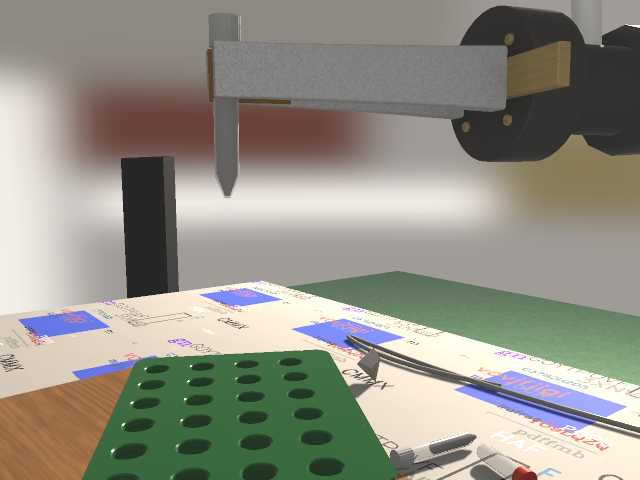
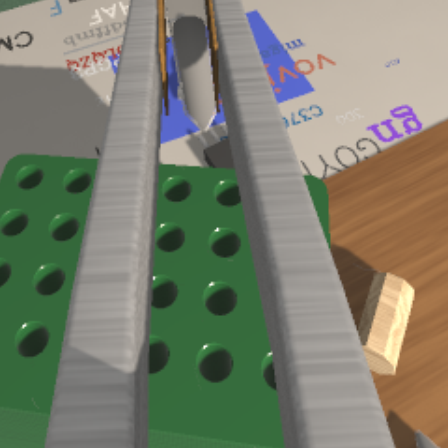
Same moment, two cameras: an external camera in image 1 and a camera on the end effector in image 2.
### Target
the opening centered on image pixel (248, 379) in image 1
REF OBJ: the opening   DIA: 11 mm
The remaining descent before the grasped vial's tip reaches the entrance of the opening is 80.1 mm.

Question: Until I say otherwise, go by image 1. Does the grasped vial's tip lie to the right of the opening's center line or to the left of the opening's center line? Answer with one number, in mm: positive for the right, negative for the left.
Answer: -7

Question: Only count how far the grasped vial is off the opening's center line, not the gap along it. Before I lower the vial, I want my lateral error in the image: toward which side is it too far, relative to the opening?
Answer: The left.

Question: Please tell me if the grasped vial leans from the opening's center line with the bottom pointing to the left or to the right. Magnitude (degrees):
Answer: 0°

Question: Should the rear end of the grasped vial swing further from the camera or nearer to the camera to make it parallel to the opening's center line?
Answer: Further

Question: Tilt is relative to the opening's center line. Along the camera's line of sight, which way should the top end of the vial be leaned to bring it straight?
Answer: Away from the camera
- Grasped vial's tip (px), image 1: (227, 197)
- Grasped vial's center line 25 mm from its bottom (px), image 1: (226, 137)
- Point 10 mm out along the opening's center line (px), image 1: (247, 357)
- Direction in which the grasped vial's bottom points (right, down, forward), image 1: [-0.01, 0.99, 0.16]
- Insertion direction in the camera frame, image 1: [0.00, 0.99, 0.13]
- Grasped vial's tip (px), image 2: (203, 128)
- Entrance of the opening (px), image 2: (219, 298)
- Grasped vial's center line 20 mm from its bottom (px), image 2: (196, 80)
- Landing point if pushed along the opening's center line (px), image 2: (217, 277)
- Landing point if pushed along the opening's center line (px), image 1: (231, 381)

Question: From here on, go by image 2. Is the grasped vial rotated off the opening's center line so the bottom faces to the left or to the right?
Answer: Right
